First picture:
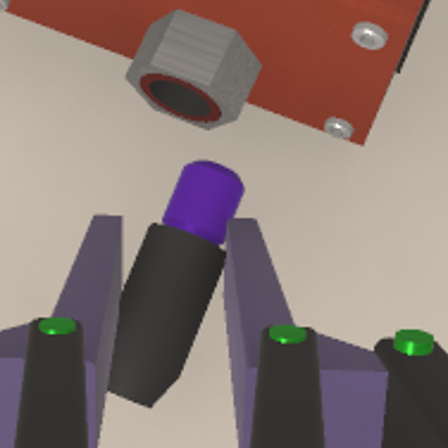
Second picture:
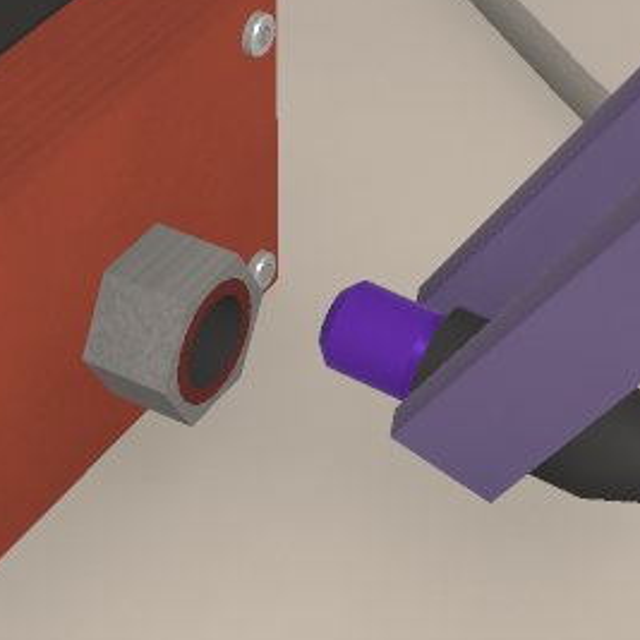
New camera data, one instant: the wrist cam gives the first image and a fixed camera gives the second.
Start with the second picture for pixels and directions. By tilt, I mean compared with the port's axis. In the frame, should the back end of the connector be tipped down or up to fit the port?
up
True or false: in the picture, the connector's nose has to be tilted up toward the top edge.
False
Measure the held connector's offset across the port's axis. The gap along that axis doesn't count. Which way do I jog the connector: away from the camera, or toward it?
toward
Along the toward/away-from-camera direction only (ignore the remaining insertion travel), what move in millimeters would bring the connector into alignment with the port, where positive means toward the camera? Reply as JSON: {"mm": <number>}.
{"mm": 8.6}
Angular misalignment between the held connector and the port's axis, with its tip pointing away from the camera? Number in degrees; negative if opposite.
-5.3
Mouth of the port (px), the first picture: [179, 98]
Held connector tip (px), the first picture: [217, 169]
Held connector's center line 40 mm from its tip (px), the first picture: [133, 376]
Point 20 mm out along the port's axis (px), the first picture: [134, 192]
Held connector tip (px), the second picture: [335, 318]
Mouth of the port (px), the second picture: [214, 341]
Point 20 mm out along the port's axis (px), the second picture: [356, 399]
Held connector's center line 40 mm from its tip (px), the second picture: [631, 451]
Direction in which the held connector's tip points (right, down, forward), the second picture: [-0.86, -0.42, 0.29]
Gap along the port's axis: 10.1 mm
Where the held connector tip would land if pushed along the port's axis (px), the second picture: [266, 291]
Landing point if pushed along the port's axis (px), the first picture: [239, 121]
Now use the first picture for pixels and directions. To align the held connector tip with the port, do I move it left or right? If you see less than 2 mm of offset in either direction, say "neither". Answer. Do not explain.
Left
